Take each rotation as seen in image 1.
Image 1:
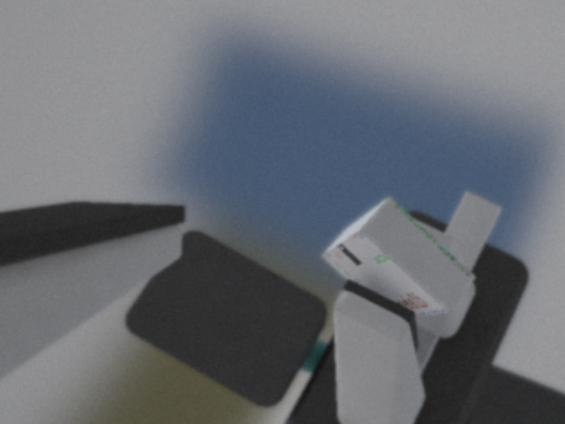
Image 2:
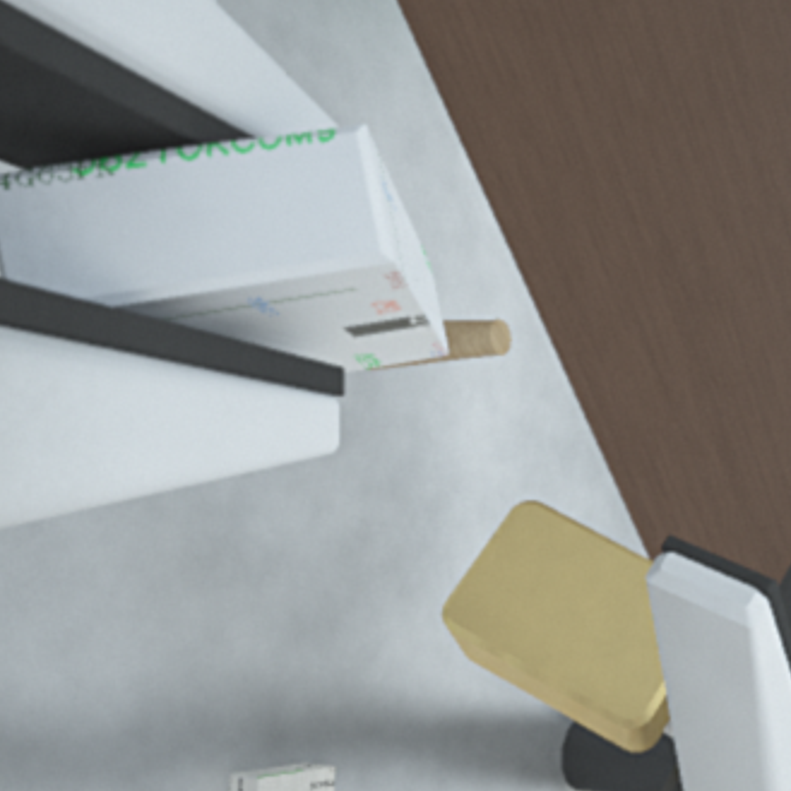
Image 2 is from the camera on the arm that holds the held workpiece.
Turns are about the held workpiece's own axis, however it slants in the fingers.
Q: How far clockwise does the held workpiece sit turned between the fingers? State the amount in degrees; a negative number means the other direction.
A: +12
